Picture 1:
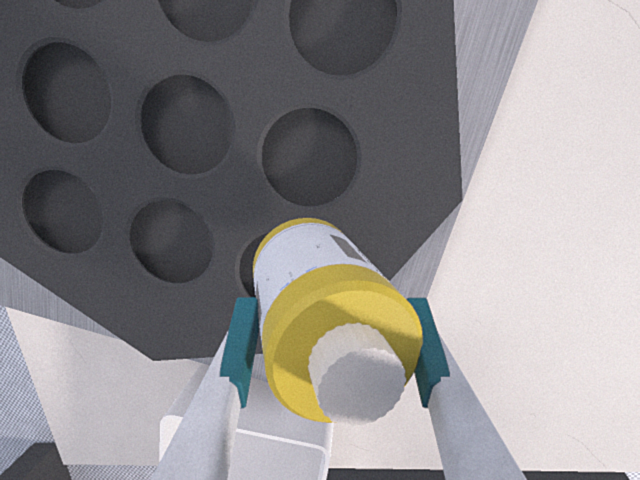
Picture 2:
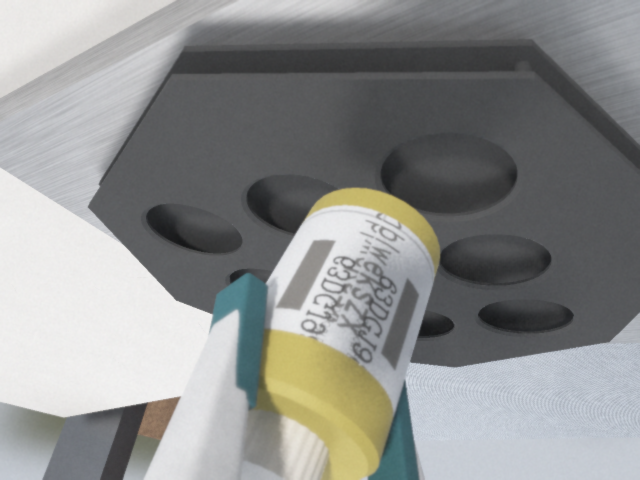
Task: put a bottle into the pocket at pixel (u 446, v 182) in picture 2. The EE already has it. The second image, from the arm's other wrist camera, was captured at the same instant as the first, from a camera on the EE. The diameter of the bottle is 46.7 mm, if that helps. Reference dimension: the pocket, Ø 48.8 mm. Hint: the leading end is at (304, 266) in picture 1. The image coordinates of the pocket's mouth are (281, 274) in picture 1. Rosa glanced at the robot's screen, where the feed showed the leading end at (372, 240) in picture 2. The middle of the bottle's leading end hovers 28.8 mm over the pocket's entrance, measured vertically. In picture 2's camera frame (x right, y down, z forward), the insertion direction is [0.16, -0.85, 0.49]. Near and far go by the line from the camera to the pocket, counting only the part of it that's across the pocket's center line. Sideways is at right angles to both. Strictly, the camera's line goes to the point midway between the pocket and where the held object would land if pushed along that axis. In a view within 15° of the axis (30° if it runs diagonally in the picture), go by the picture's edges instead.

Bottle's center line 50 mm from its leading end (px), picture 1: (329, 319)

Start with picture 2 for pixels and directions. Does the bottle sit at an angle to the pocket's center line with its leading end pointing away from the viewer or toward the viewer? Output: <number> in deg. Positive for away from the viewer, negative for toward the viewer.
+15

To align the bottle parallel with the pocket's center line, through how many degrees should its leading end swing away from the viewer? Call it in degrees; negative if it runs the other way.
-15
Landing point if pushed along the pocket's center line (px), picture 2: (380, 173)
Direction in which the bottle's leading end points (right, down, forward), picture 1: [-0.21, -0.30, 0.93]

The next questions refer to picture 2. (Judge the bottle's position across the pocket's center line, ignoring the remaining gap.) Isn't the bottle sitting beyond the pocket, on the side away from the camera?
No

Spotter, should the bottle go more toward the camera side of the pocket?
No

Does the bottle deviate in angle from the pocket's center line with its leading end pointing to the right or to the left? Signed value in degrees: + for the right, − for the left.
+11

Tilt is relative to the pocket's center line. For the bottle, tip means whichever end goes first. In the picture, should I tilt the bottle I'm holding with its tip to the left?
Yes
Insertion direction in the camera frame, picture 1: [0.11, -0.29, 0.95]
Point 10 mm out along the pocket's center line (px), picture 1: (277, 282)
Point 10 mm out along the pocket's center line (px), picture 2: (445, 204)
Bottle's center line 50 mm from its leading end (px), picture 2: (319, 360)
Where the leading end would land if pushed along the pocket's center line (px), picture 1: (312, 247)
